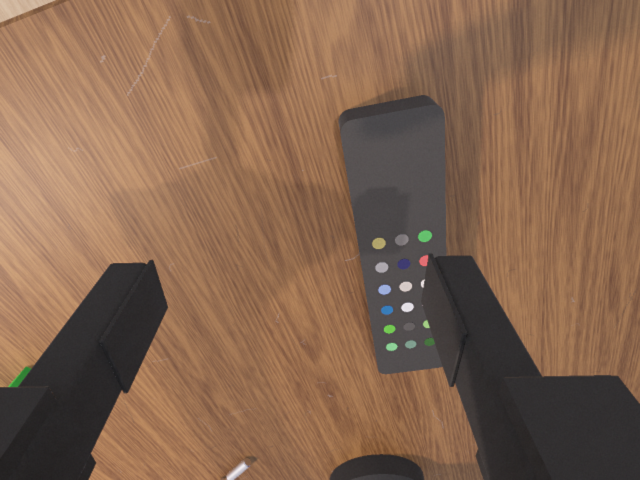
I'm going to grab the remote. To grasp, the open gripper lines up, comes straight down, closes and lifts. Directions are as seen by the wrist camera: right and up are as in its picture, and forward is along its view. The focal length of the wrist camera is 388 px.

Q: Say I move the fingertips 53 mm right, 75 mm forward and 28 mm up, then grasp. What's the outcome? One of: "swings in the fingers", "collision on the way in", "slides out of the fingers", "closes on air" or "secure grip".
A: secure grip

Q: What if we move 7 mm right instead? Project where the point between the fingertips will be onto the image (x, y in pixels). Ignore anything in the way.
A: (315, 281)

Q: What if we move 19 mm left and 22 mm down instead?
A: (234, 350)

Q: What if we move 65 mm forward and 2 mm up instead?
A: (302, 263)

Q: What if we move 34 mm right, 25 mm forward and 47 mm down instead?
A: (385, 396)
